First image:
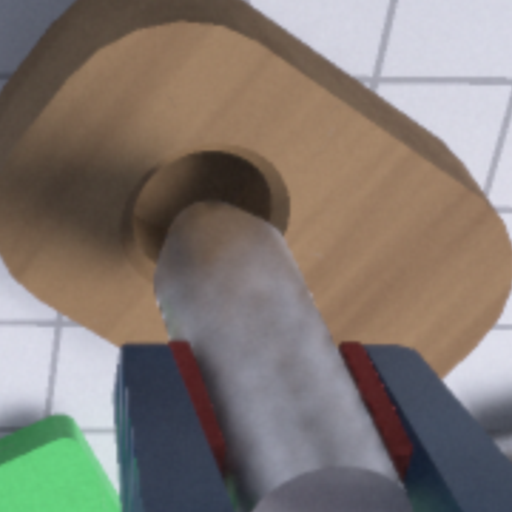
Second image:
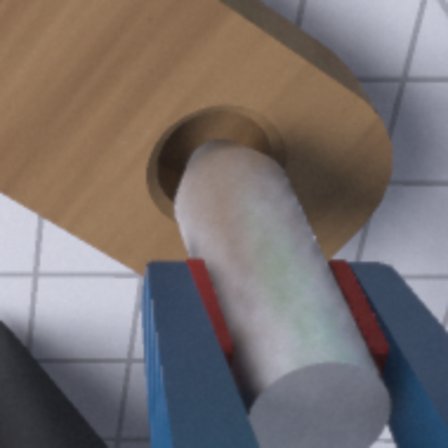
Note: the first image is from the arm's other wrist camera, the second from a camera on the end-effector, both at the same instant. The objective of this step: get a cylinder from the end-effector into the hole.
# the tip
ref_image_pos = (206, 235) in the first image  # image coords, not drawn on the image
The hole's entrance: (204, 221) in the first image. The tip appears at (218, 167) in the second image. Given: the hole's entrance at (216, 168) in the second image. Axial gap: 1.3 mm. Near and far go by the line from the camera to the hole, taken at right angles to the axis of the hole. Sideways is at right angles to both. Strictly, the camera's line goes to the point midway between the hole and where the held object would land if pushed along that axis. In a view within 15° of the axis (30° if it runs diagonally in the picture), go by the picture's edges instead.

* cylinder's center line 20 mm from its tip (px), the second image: (254, 258)
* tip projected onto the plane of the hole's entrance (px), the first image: (203, 228)
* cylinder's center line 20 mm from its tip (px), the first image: (249, 342)

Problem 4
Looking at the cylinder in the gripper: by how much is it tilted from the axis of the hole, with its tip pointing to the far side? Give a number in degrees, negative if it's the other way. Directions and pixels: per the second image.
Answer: 0
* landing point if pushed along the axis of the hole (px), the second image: (216, 162)
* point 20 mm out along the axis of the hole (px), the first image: (247, 327)

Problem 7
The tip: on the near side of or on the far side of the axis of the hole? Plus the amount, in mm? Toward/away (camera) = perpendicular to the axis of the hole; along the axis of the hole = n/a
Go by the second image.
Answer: near side, 1 mm

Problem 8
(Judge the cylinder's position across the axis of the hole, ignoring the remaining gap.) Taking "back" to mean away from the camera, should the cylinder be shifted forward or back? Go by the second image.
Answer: back
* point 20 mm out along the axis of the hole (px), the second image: (251, 258)

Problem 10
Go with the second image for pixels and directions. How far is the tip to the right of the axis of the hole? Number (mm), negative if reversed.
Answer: 0

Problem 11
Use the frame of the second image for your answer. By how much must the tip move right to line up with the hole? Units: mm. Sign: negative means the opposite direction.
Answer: 0

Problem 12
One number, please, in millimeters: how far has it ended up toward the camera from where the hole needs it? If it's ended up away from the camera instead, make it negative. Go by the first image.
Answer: -1 mm

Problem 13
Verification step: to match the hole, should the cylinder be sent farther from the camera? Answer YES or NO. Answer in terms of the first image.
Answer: NO
